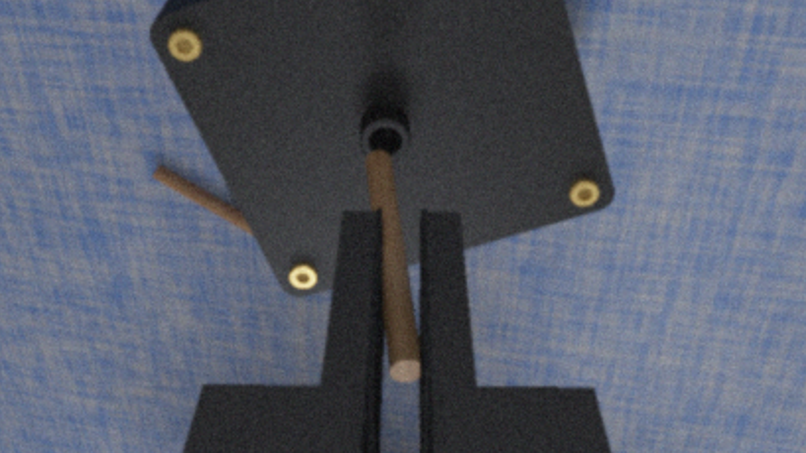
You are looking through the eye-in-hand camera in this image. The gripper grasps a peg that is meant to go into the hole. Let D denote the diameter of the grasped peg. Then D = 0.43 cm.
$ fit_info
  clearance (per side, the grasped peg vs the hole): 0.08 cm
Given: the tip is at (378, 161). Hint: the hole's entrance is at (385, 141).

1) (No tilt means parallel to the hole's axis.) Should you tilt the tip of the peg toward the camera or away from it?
away

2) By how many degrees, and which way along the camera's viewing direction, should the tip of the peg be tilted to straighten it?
7° away from the camera
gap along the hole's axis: 6.8 mm
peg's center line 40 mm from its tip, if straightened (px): (376, 321)
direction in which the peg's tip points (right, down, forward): [-0.10, -0.61, 0.78]
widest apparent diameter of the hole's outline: 34 px
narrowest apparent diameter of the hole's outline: 30 px

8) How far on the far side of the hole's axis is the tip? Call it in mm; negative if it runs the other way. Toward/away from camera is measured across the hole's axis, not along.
-0.2
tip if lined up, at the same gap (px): (385, 162)

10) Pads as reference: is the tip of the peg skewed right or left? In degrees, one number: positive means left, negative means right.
6
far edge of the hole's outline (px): (384, 156)

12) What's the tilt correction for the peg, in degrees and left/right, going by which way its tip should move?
5° right
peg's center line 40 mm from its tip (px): (403, 349)
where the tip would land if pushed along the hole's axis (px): (378, 141)
